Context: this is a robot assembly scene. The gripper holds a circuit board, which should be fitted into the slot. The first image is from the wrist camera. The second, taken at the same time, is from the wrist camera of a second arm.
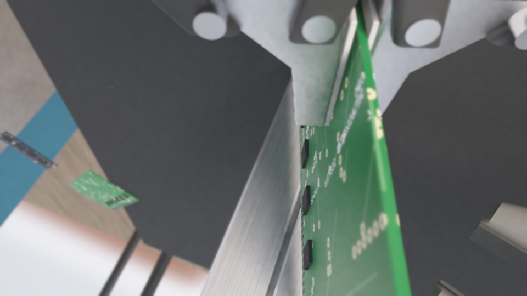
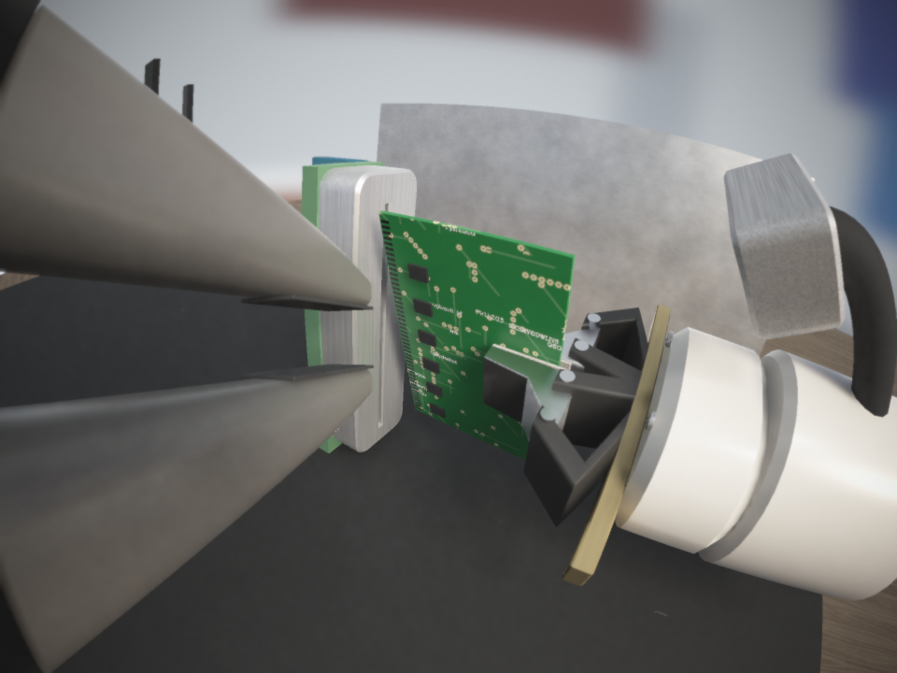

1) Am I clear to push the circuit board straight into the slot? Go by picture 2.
Not yet. Swing the circuit board's rear end 2 degrees away from the camera, pivoting on its leading end. Twist it 17 degrees clockwise, as seen from its rear end. Shift the circuit board 2.7 mm down in the image. Then guide it straight in.
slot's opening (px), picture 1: (306, 179)
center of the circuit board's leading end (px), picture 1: (302, 172)
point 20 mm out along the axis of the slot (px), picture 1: (314, 145)
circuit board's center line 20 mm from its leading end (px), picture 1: (313, 137)
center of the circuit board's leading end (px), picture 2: (400, 328)
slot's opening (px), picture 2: (382, 328)
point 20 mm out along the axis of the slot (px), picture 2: (425, 345)
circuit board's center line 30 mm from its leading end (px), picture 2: (468, 354)
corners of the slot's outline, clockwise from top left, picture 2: (386, 210), (389, 209), (382, 420), (379, 423)
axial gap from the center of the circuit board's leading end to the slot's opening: 7.6 mm
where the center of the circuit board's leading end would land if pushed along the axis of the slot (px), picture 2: (384, 322)
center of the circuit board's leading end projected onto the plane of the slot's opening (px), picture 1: (300, 183)

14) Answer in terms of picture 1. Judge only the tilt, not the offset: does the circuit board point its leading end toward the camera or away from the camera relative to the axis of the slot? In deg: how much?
away, 1 degree
